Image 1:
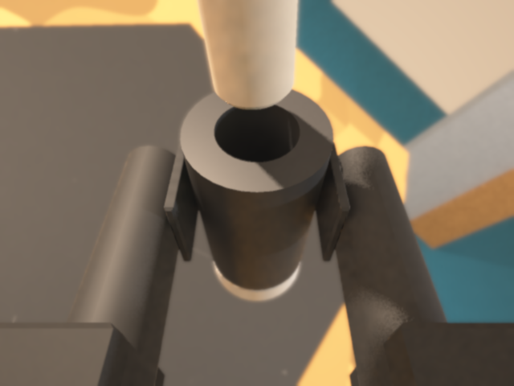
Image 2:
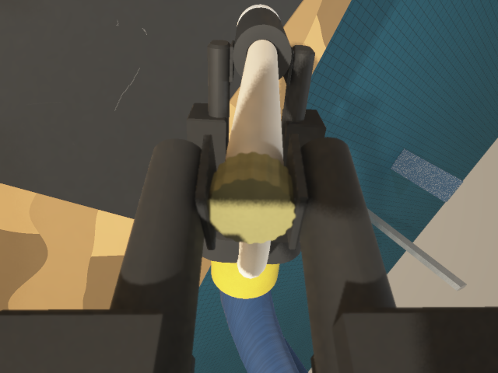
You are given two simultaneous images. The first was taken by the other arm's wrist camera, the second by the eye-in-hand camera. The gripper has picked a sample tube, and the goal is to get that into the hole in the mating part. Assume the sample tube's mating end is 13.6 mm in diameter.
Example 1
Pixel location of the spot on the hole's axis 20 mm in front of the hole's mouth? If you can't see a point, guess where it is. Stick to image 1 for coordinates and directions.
(256, 19)
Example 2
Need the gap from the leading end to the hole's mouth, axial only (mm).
7.5
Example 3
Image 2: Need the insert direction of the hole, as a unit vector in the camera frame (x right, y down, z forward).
[0.00, -0.62, 0.78]
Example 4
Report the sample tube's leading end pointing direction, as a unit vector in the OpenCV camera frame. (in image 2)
[0.06, -0.62, 0.78]
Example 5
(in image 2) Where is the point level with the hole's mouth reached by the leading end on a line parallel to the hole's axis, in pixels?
(261, 50)
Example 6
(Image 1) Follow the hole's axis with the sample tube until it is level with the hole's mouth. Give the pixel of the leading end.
(254, 119)
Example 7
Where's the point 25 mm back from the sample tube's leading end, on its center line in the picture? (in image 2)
(260, 73)
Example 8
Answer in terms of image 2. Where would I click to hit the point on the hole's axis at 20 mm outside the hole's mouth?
(263, 70)
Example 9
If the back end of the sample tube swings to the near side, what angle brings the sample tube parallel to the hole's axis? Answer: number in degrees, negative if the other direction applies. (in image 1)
-0.2
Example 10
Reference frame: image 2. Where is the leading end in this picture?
(262, 55)
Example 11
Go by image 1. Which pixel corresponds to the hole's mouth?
(256, 129)
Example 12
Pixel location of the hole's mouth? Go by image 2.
(262, 57)
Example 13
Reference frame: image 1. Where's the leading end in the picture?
(254, 85)
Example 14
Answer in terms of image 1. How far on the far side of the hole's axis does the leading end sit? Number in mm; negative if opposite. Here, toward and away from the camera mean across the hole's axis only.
2.9
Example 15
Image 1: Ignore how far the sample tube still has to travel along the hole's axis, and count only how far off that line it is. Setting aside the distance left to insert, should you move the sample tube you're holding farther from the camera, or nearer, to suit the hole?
Nearer
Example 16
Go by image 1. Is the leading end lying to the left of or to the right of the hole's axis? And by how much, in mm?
0.5 mm left
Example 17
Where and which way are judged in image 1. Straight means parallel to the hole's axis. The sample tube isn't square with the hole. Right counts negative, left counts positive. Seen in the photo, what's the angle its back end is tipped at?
3.1°
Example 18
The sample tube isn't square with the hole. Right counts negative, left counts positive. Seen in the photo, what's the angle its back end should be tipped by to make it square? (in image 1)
-3.1°
